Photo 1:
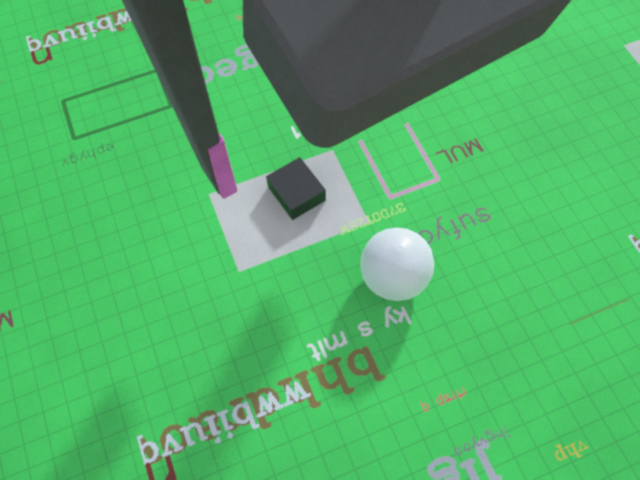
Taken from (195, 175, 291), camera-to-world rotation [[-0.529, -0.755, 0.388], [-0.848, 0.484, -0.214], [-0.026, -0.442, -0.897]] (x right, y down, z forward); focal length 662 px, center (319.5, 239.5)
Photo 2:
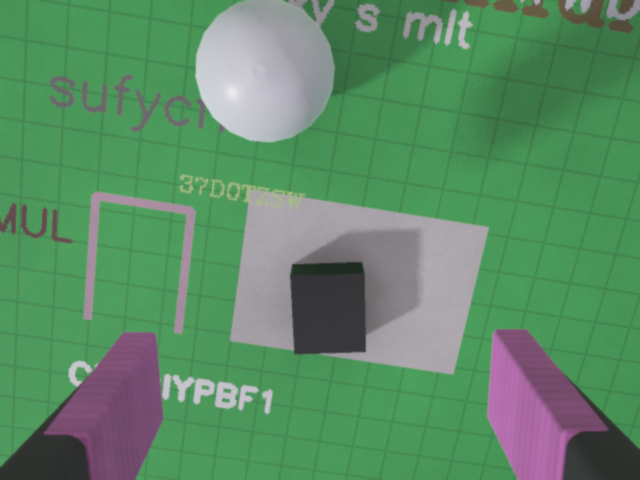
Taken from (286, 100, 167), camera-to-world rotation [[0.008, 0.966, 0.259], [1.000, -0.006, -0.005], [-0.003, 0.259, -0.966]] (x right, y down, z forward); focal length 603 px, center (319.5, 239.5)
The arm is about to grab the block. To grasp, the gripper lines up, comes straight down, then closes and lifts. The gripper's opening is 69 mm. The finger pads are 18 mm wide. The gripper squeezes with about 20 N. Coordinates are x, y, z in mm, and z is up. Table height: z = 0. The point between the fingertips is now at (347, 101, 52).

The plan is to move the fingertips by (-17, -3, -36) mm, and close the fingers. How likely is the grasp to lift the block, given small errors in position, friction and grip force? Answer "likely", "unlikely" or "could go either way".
unlikely
